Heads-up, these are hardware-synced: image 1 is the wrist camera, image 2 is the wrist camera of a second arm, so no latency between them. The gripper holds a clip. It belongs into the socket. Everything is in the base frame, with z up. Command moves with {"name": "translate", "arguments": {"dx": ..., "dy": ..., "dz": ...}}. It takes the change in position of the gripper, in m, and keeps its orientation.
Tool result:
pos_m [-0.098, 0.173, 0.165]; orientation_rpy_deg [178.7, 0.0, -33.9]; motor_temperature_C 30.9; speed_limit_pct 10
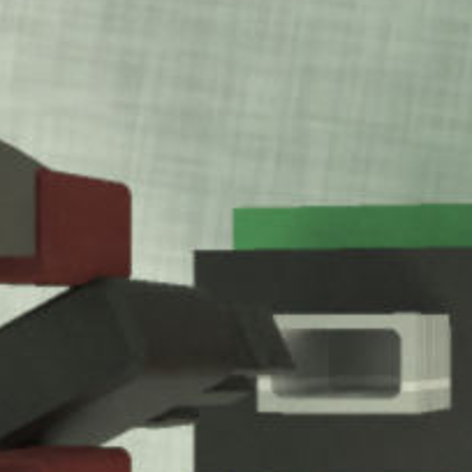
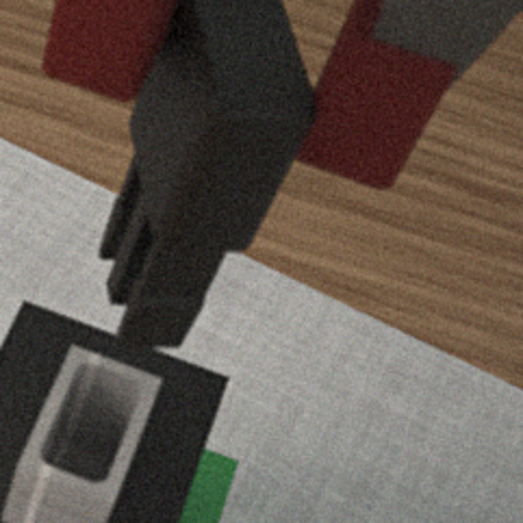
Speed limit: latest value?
10%
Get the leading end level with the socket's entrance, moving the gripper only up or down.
{"name": "translate", "arguments": {"dx": 0.000, "dy": 0.000, "dz": -0.019}}
